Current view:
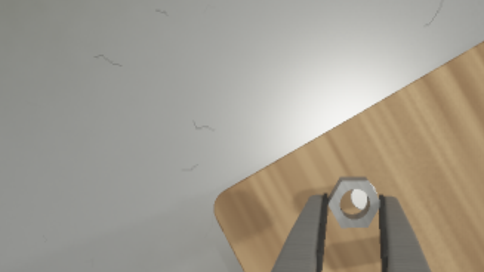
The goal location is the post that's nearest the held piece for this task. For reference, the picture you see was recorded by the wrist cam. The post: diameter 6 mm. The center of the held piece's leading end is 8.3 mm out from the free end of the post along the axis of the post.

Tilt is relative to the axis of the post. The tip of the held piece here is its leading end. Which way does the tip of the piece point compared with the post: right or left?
Left
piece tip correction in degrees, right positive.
6
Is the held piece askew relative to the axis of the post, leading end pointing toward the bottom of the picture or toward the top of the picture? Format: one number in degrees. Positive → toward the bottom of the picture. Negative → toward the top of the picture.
-7
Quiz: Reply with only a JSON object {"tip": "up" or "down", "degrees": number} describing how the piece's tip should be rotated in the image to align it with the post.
{"tip": "down", "degrees": 7}
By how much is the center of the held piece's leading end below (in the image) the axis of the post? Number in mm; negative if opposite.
-0.1
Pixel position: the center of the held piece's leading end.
(352, 199)
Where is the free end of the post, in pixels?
(363, 196)
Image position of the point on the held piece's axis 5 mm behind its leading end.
(354, 204)
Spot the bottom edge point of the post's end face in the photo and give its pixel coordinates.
(363, 210)
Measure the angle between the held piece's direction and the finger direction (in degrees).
15°
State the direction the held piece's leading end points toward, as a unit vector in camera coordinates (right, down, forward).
[-0.12, 0.05, 0.99]
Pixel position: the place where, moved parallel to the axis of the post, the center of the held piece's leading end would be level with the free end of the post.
(352, 196)
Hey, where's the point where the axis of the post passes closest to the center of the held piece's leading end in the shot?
(364, 199)
